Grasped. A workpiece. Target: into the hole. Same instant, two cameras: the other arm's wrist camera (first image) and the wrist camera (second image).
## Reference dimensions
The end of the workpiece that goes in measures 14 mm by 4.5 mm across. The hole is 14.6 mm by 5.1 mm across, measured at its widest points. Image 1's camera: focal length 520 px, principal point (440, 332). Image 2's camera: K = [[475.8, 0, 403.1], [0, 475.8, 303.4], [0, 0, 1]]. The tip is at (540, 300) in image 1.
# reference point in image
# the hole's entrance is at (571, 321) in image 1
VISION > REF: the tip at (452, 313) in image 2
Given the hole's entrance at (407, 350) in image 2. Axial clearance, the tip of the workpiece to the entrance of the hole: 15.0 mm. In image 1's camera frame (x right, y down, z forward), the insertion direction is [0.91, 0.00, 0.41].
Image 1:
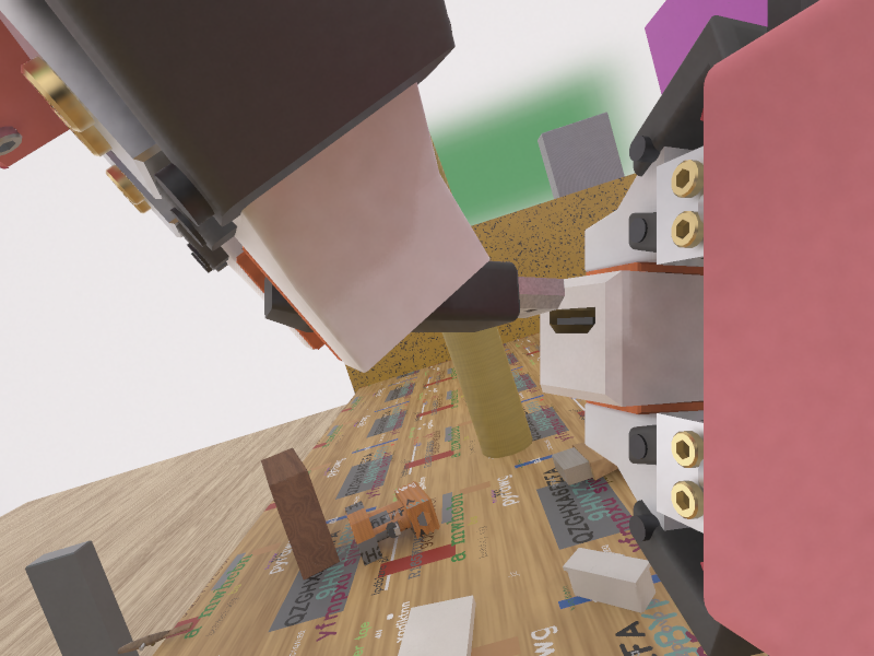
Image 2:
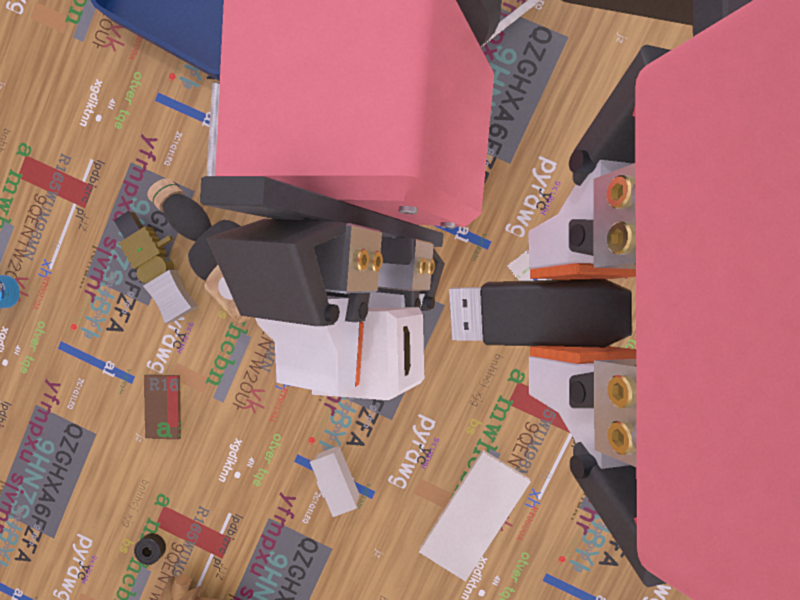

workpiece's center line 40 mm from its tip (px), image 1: (299, 293)
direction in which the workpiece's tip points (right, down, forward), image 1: [0.91, 0.00, 0.41]
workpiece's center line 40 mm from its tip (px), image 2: (612, 312)
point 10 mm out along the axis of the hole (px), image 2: (439, 351)
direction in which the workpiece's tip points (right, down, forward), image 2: [-0.92, 0.01, 0.39]
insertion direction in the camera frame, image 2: [-0.92, 0.01, 0.39]
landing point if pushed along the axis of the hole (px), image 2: (402, 313)
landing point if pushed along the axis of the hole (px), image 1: (609, 302)
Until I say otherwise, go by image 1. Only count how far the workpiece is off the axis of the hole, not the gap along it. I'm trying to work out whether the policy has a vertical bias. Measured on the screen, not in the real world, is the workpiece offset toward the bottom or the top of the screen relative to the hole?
Top
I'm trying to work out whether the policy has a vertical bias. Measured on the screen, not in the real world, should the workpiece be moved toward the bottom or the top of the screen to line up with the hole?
Bottom
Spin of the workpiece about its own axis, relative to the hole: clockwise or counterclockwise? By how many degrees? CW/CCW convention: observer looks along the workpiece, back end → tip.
counterclockwise, 7°
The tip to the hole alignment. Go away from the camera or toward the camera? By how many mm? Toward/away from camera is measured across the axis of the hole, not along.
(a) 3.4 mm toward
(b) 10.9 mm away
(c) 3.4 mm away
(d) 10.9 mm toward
b
